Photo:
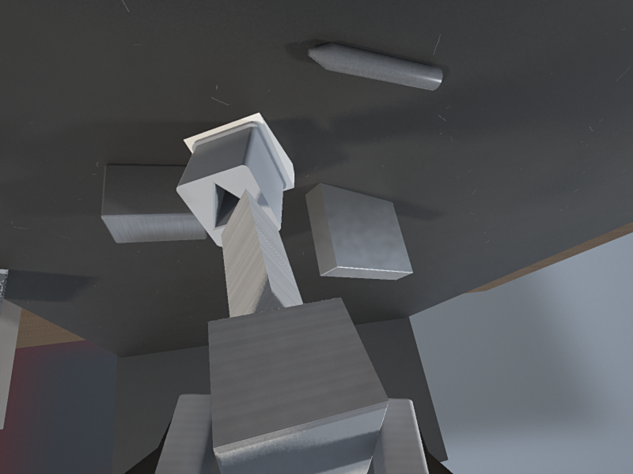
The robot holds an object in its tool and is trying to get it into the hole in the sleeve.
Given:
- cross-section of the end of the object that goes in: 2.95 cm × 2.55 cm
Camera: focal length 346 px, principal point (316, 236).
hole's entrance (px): (231, 209)
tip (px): (248, 217)
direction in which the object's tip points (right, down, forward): [-0.27, -0.57, 0.77]
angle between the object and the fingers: 15.6 deg
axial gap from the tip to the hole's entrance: 19.8 mm
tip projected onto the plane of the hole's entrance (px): (252, 195)
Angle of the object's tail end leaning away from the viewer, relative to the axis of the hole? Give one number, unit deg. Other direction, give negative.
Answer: -9.8
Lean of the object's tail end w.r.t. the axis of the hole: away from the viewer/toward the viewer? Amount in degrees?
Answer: 9.8 deg toward
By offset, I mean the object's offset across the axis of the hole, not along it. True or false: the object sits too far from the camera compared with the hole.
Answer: False
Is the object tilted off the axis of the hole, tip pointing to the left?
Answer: yes
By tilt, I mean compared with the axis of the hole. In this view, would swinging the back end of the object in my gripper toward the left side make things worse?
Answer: No
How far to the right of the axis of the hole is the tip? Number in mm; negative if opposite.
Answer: 9.7
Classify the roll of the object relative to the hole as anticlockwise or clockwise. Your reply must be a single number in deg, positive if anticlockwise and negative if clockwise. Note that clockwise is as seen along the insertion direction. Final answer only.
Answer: -21.9
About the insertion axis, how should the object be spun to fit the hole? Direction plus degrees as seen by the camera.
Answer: CCW 21.9°
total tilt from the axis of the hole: 15.1 deg
